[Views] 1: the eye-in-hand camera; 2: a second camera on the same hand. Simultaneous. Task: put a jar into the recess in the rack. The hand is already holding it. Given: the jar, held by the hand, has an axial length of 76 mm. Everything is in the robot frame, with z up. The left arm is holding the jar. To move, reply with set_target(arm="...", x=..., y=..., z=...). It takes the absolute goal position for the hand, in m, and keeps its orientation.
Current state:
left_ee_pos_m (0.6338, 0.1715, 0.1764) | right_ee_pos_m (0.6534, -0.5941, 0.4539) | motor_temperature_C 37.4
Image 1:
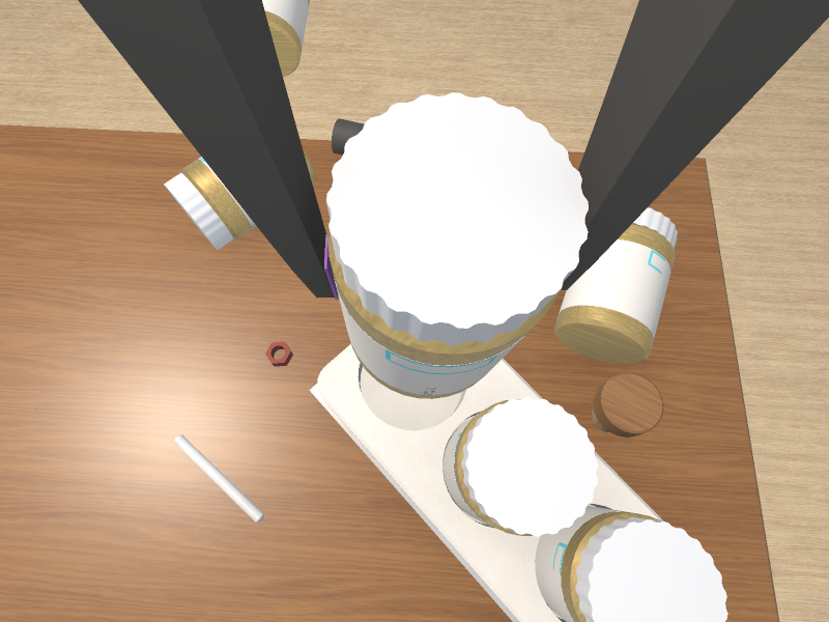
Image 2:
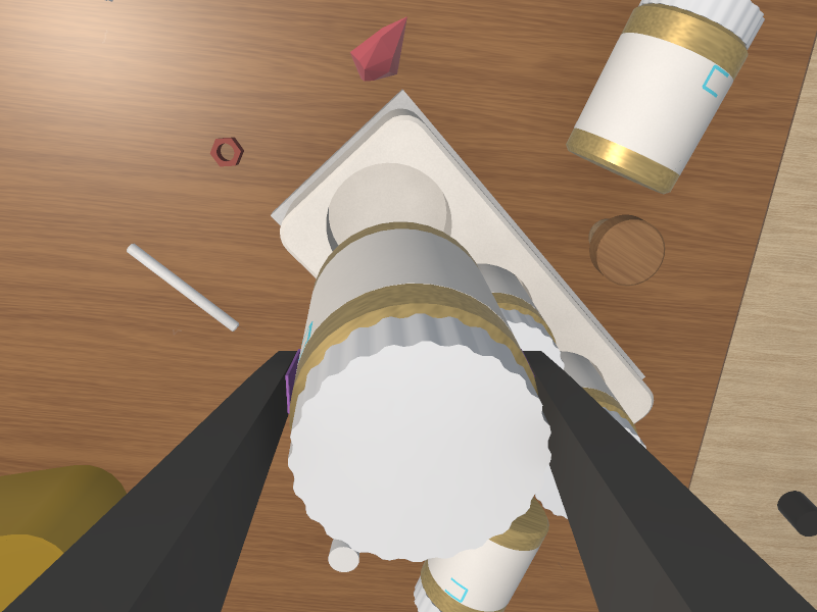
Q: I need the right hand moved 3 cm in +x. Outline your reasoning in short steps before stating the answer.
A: Now at (0.6534, -0.5941, 0.4539)
Move by (0.0300, 0.0000, 0.0000)
x: 0.6534 + 0.0300 = 0.6834
y: -0.5941 + 0.0000 = -0.5941
z: 0.4539 + 0.0000 = 0.4539
Final answer: set_target(arm="right", x=0.6834, y=-0.5941, z=0.4539)
